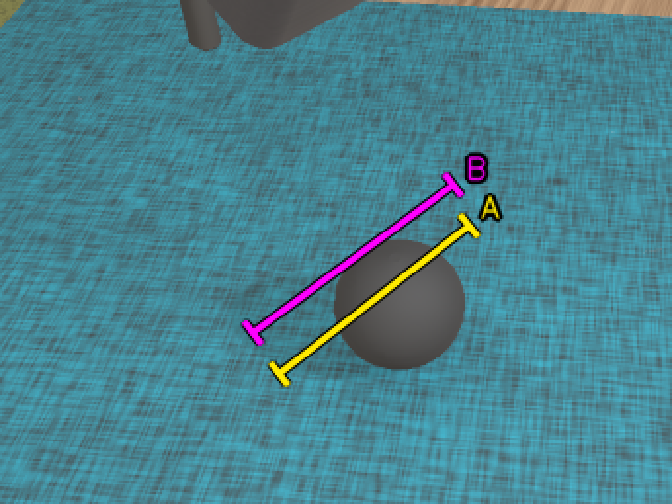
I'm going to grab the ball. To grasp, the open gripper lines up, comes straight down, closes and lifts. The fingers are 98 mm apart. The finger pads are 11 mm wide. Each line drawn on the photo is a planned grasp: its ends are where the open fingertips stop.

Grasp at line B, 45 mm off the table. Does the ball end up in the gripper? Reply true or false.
false
